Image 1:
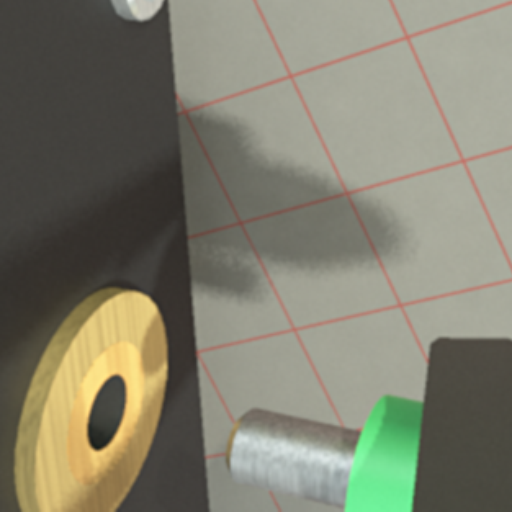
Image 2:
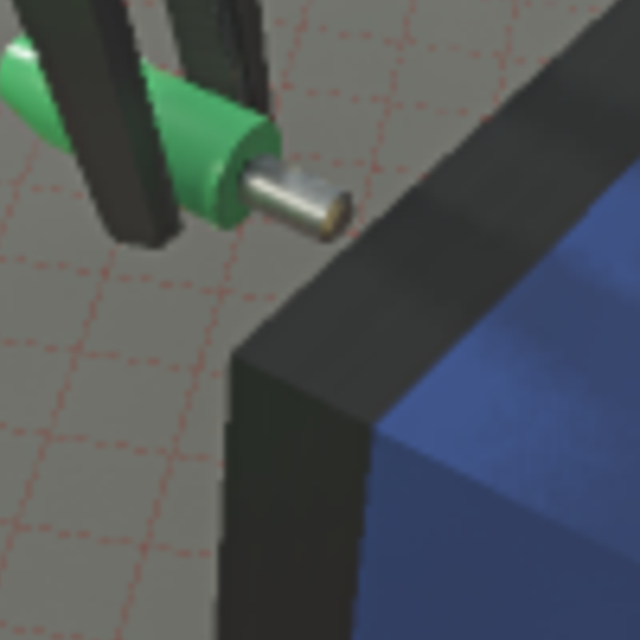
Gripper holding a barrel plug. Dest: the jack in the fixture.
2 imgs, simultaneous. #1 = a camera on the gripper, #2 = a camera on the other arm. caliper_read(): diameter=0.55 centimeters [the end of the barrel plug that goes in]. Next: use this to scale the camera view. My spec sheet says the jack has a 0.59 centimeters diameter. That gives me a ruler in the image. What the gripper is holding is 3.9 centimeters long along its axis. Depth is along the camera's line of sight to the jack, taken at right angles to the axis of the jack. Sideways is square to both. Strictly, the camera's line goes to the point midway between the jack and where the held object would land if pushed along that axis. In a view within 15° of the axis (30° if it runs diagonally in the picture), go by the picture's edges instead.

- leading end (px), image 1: (237, 442)
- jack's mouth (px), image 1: (107, 412)
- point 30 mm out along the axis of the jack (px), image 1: (473, 497)
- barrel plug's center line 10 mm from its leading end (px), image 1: (360, 471)
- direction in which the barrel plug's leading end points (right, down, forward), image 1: [-0.95, -0.11, 0.29]
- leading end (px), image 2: (343, 221)
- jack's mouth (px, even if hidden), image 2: (444, 269)
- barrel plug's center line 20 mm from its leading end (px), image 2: (171, 139)
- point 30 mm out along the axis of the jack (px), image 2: (183, 145)
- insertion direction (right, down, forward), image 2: [0.84, 0.39, -0.39]
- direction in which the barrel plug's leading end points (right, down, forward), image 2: [0.84, 0.38, -0.39]
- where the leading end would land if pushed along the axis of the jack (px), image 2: (444, 269)
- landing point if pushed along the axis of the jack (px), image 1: (107, 412)

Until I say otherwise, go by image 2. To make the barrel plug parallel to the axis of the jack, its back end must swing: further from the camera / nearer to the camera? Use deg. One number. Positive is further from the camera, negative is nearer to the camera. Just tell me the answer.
0

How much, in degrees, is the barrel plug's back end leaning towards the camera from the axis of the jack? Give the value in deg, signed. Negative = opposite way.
0
